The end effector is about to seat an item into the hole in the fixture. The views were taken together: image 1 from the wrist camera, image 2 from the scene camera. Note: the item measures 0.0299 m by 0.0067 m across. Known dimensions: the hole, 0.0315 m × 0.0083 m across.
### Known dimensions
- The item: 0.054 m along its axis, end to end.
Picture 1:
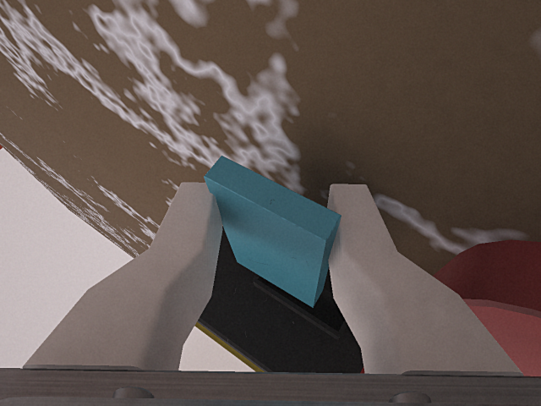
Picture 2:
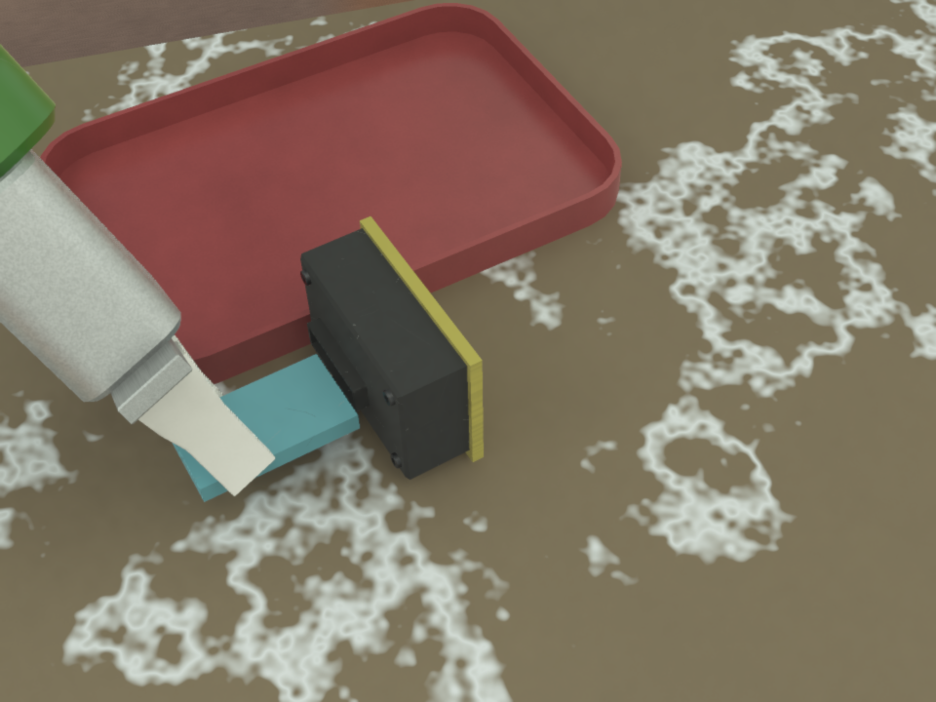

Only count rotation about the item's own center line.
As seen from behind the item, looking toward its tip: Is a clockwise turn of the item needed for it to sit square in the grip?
no
